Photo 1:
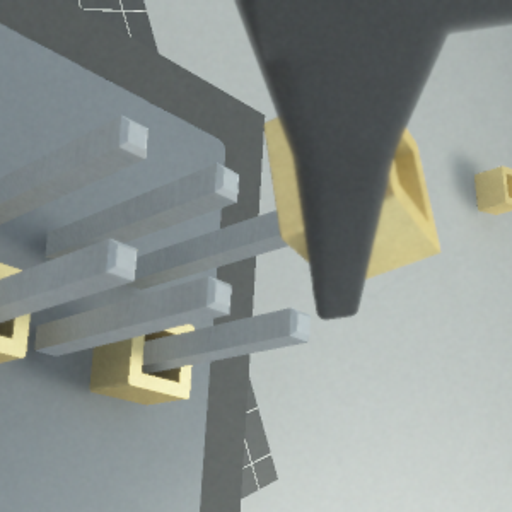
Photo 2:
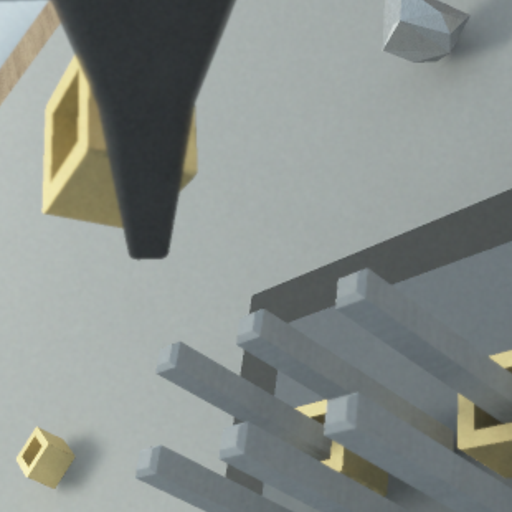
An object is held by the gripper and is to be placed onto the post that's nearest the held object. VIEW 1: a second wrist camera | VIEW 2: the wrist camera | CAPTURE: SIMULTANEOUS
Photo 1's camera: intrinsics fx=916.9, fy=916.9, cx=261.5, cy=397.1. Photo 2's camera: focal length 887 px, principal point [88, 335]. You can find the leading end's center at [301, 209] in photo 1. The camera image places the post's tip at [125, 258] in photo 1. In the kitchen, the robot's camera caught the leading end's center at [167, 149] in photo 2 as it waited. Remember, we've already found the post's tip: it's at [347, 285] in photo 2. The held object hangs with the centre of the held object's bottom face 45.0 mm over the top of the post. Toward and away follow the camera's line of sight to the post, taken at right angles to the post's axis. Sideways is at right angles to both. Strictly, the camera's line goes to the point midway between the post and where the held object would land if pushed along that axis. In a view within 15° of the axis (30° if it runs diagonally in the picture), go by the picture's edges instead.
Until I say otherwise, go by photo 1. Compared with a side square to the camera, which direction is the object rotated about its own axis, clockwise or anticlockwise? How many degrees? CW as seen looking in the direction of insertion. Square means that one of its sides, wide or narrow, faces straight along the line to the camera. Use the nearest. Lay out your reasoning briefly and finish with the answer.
Across its leading end, its midline runs from [292, 153] to [311, 267]
Square to the camera, that would run from [277, 145] to [325, 271]
So it's rolled about 34° clockwise
=> Clockwise, 34 degrees
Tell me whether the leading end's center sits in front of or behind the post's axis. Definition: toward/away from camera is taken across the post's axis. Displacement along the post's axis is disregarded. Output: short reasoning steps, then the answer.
Photo 1: leading end at [301, 209], post at [125, 258]
Photo 2: leading end at [167, 149], post at [347, 285]
Let g be the gap along the axis, d the offset away from photo 1's camera, and s the offset downward in photo 1
s ≈ 1.5 mm
In photo 1 it looks 28.4 mm out along the axis: 0.65 g + 0.76 d = 28.4
In photo 2 it looks -1.1 mm across the axis (down is positive): 0.97 d - 0.24 s = -1.1
Solving: g = 44.6 mm, d = -0.8 mm
=> In front
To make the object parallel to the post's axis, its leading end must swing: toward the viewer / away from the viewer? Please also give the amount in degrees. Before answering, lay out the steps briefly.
If it were straight, the object would be seen about 51° from end-on
It's seen about 72° from end-on
Its tail end leans 72 - 51 = 21° away from the viewer, so its leading end points toward the viewer
=> Away, 21 degrees
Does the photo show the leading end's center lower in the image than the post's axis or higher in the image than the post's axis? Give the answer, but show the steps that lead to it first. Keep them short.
Leading end at [301, 209], post at [125, 258]
Gap along the axis ≈ 45.0 mm
Pushed straight on, it lands at [125, 267]
Its miss has a component of 8.0 px toward the bottom of the picture
Scale that way ≈ 5.34 px/mm
Offset = 8.0 / 5.34 = 1.5 mm
=> Lower
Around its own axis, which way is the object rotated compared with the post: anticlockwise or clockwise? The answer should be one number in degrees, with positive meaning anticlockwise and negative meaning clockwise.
-1
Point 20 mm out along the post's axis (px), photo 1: [195, 234]
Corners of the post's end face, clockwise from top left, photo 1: [117, 244], [135, 251], [133, 272], [115, 266]
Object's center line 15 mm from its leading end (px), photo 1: [390, 173]
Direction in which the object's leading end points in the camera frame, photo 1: [-0.87, 0.27, 0.41]
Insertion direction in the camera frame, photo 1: [-0.72, 0.10, 0.69]
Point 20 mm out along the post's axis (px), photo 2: [272, 232]
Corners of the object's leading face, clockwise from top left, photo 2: [194, 57], [198, 174], [141, 234], [140, 128]
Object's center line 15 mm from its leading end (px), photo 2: [79, 130]
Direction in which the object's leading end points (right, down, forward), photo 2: [0.94, 0.13, 0.33]
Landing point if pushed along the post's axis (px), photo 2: [347, 278]
